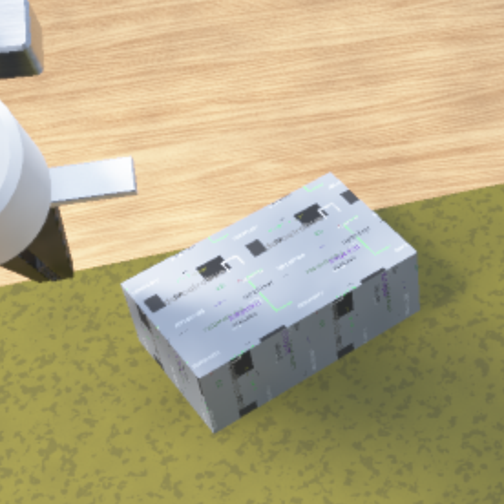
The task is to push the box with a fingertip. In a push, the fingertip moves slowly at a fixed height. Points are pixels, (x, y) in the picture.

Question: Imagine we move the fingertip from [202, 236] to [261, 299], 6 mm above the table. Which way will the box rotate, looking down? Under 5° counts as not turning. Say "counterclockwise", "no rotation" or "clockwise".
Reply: no rotation
